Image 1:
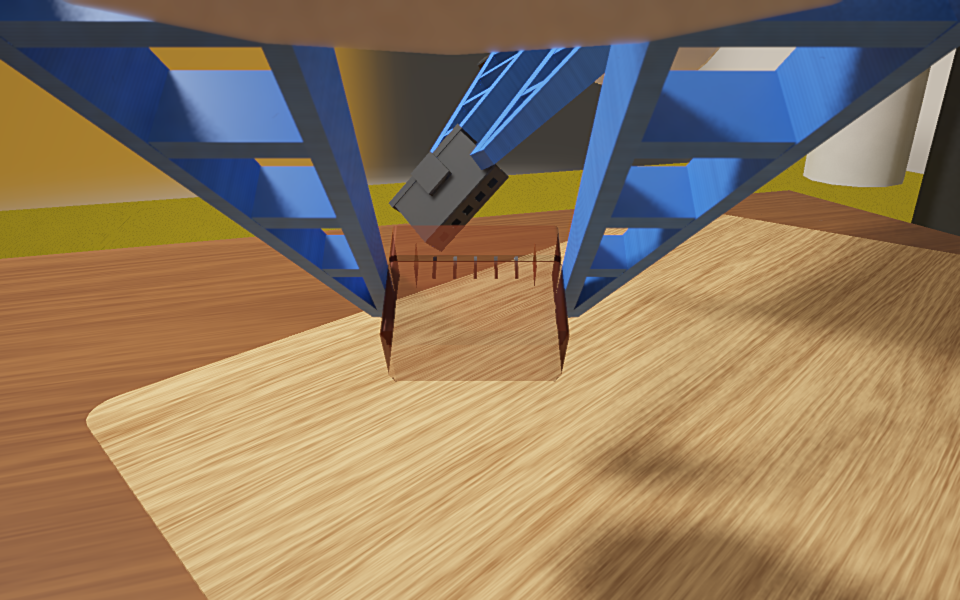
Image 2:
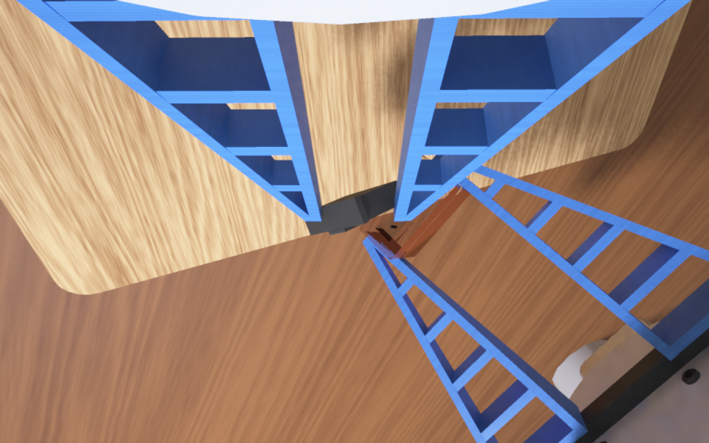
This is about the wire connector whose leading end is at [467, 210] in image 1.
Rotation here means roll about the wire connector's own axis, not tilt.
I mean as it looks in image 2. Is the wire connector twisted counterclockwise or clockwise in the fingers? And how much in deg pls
Counterclockwise, 29 deg
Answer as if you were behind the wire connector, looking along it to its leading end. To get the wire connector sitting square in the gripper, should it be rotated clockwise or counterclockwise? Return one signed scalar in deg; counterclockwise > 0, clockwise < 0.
-29
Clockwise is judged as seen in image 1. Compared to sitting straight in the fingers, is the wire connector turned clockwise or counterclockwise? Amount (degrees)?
Clockwise, 29 deg
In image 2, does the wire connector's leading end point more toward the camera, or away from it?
Away
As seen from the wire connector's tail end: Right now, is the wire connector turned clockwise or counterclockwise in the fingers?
Counterclockwise
